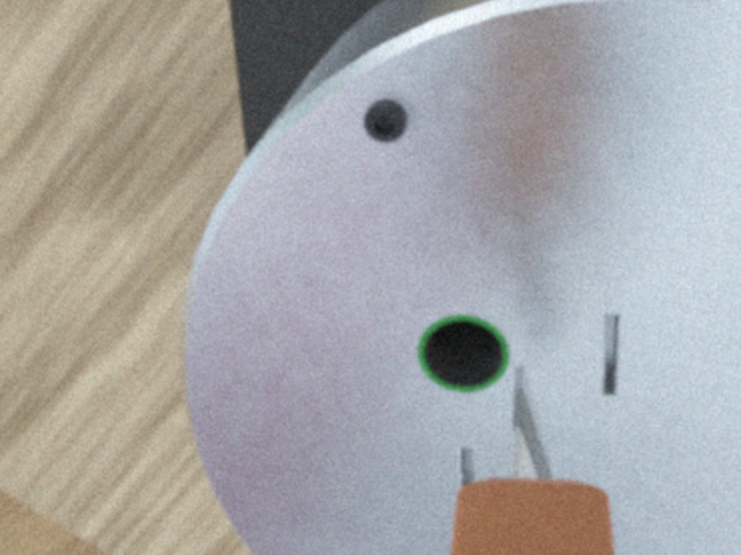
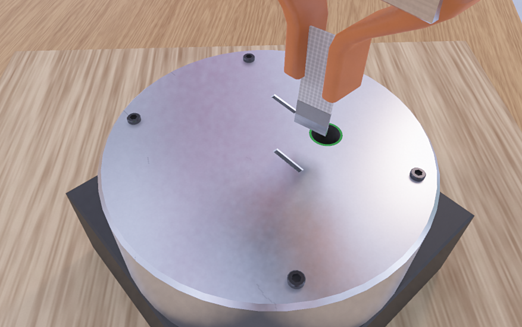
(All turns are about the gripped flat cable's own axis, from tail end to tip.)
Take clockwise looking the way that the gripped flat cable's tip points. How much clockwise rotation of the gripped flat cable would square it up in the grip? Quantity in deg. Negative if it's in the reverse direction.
16
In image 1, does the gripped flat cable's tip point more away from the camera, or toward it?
Away
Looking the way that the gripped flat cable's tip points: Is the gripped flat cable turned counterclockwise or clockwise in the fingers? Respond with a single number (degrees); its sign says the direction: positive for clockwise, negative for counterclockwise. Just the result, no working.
-16
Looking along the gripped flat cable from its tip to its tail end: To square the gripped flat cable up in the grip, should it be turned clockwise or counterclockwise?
Counterclockwise
